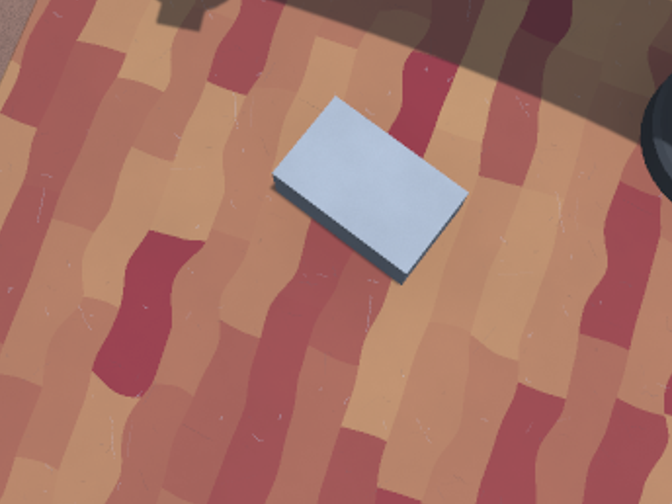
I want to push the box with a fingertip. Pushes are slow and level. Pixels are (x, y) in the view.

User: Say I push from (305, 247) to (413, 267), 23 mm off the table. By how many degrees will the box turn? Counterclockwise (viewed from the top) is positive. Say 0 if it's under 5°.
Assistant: 14
